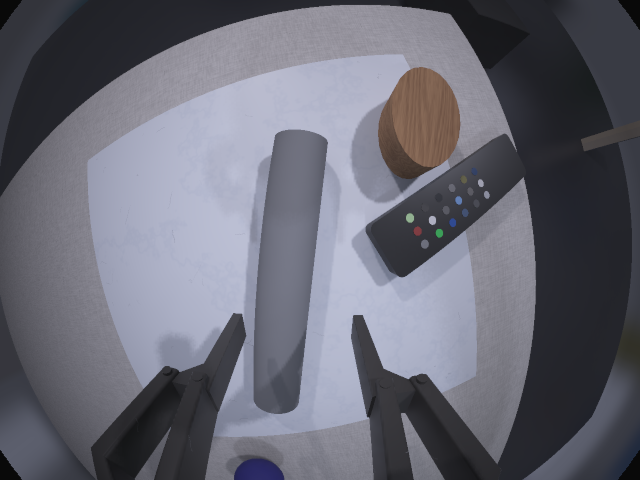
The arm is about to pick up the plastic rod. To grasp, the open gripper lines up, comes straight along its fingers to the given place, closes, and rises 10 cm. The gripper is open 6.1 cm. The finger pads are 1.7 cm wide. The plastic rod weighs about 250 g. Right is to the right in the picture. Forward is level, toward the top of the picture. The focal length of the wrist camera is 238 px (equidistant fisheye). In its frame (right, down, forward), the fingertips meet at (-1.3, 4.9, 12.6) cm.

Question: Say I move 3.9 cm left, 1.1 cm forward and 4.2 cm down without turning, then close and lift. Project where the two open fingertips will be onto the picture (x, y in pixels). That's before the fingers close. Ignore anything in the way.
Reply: (210, 287) and (288, 290)

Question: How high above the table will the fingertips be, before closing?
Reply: 2.6 cm

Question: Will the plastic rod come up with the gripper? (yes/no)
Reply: no
